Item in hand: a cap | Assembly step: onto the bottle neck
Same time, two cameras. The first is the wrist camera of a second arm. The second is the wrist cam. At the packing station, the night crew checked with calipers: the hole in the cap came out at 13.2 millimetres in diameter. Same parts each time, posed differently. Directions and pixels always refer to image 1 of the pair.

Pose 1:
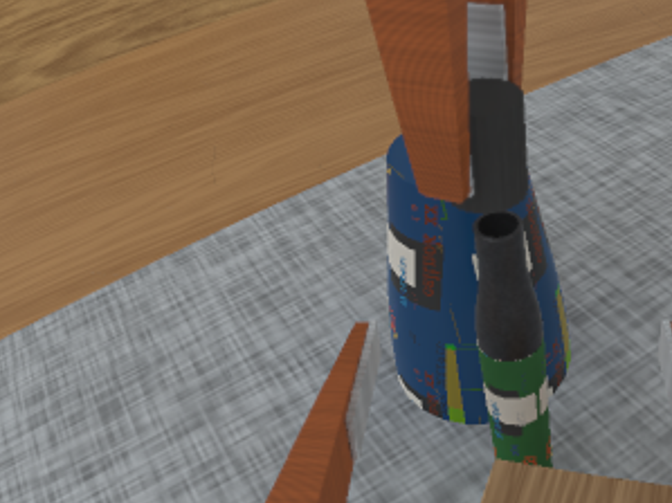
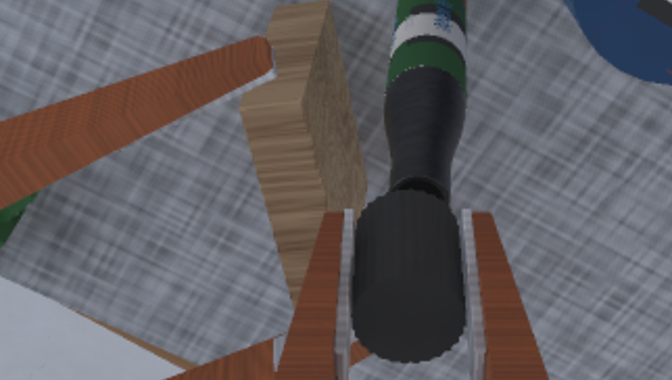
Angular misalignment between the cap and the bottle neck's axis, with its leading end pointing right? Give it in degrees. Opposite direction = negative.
-1

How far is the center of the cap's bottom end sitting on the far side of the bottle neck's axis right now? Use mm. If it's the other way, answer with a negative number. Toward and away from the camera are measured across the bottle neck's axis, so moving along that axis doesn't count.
-1.1

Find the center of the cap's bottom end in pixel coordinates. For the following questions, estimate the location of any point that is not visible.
(487, 190)

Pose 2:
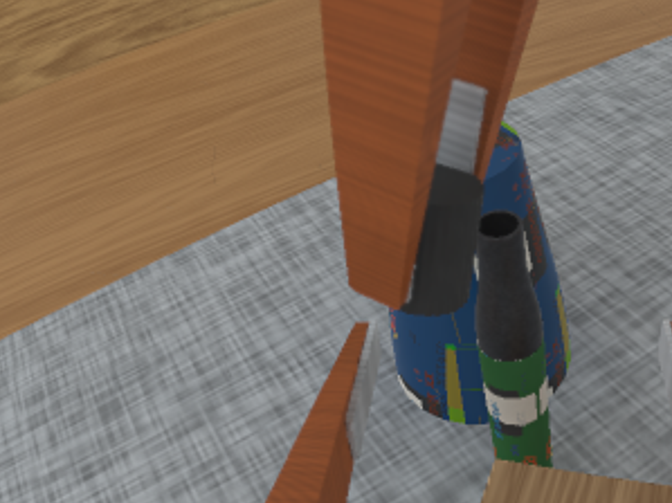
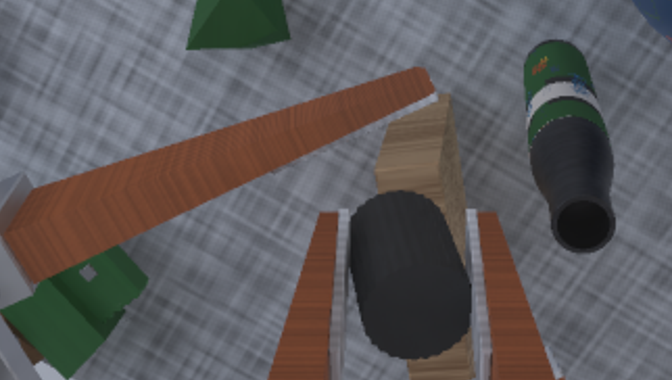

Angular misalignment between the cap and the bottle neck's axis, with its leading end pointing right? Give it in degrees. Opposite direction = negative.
-14

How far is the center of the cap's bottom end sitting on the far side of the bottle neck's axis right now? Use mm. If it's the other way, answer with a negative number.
-29.5

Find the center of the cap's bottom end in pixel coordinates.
(423, 289)

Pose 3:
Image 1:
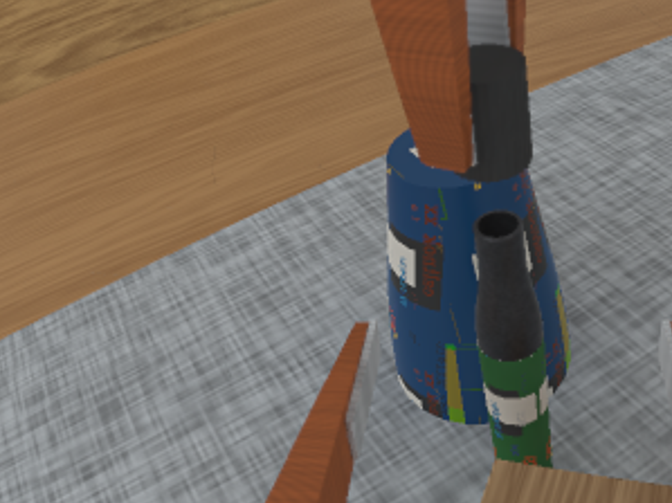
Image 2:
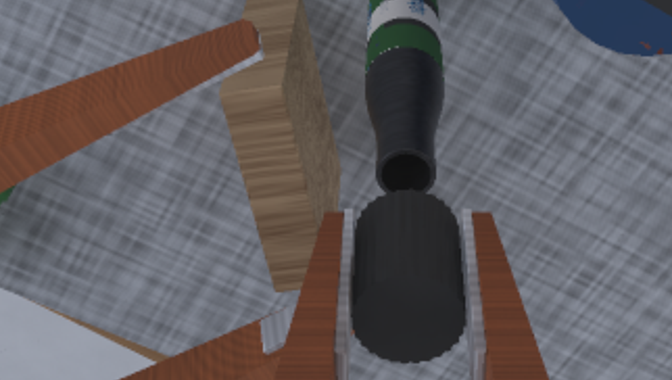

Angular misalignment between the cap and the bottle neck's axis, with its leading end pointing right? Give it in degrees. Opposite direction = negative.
0

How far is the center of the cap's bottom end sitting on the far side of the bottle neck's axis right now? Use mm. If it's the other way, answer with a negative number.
0.0

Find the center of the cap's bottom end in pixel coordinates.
(490, 158)

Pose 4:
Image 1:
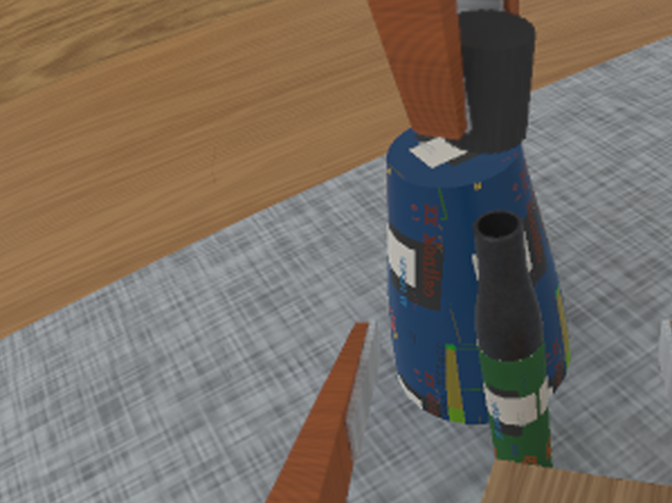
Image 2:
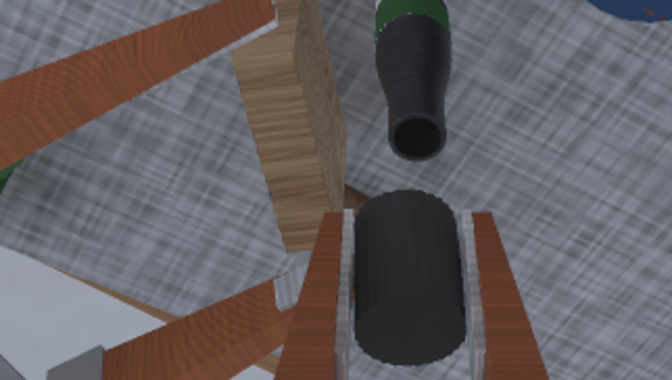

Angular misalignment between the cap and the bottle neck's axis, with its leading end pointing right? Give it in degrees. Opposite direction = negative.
-8

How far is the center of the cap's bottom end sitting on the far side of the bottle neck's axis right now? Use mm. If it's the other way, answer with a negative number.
-3.0

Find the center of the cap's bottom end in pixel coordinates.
(482, 129)

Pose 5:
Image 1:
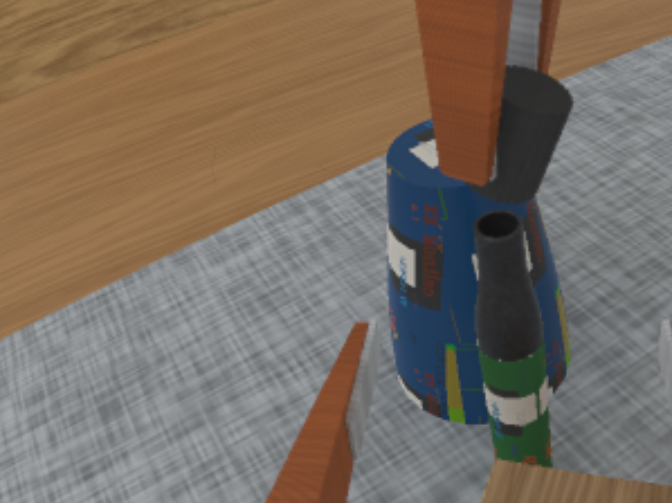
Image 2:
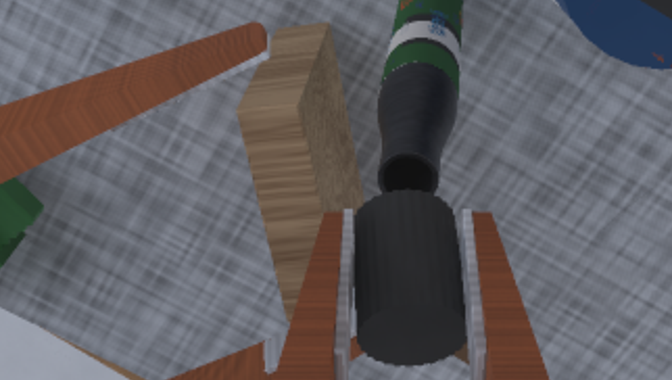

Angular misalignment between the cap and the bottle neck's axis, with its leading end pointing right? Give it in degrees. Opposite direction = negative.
-21

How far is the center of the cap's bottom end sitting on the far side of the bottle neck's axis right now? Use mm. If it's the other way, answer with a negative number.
-0.7

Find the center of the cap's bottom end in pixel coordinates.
(498, 176)

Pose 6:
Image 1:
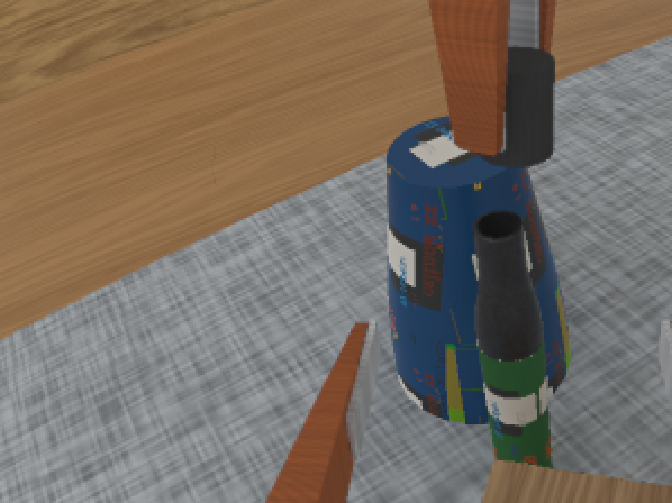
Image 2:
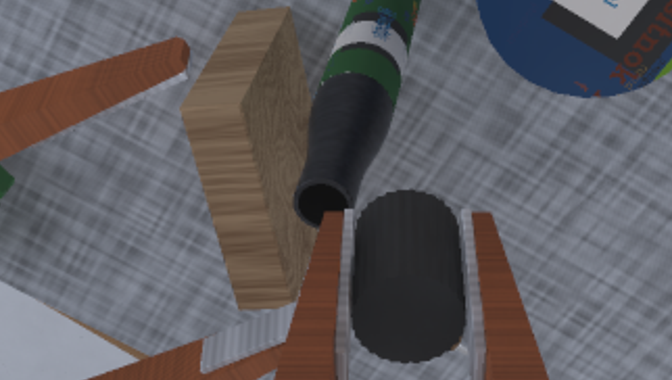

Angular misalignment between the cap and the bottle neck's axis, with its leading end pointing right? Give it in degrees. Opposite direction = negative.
-4

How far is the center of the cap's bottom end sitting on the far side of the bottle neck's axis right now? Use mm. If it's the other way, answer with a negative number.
16.7

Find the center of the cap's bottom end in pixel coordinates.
(515, 150)
